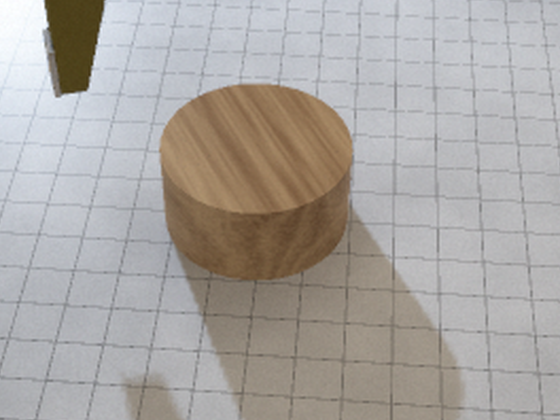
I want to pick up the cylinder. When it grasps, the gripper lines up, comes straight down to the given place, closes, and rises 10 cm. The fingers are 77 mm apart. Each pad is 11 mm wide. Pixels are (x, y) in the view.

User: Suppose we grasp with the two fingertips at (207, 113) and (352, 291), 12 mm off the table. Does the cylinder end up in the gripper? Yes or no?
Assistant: Yes
